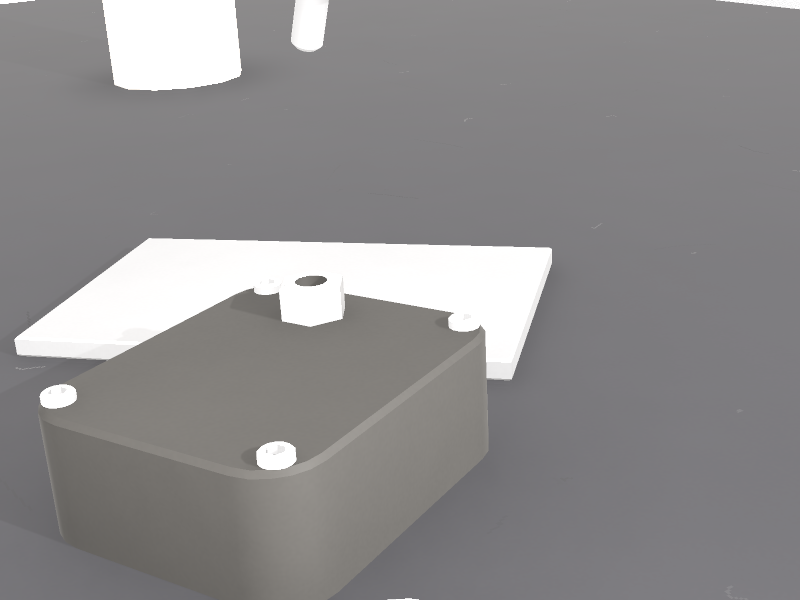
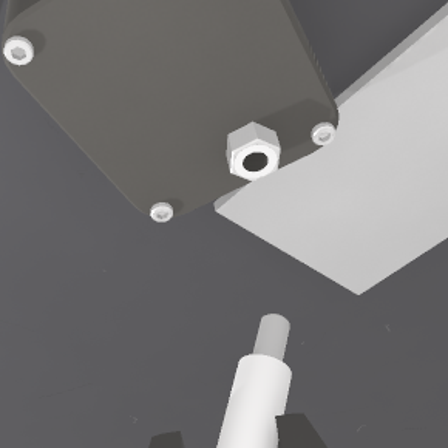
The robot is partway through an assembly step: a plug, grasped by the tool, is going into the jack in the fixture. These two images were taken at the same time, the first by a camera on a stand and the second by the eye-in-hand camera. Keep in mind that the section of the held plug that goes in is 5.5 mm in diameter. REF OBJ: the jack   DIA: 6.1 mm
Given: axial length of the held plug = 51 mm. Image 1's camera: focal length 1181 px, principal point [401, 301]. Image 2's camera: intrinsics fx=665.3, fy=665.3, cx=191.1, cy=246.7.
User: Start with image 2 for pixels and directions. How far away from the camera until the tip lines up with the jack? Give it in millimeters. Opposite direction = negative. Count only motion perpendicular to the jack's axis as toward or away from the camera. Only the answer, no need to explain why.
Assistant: -1
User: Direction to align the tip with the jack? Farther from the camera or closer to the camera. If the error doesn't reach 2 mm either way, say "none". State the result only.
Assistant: none
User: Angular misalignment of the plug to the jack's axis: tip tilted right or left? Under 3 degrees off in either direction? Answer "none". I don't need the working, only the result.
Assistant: right
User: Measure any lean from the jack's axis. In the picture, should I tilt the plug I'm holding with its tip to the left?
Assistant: Yes
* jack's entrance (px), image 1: [311, 281]
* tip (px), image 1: [306, 46]
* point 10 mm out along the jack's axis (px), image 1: [306, 230]
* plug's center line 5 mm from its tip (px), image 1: [309, 19]
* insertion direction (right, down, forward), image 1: [0.05, 0.93, 0.36]
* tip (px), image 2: [276, 319]
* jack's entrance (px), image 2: [255, 161]
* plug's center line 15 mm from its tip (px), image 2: [260, 388]
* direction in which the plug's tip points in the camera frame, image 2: [0.26, -0.74, 0.61]
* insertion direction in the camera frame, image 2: [-0.11, -0.74, 0.67]
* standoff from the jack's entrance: 44 mm
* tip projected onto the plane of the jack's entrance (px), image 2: [240, 167]
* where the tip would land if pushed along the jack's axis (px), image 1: [326, 284]
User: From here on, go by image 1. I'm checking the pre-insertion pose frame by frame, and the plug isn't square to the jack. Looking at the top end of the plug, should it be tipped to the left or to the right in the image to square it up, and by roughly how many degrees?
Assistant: To the left, about 11°
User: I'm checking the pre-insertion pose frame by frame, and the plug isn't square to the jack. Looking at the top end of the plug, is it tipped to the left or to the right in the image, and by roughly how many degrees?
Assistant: To the right, about 11°
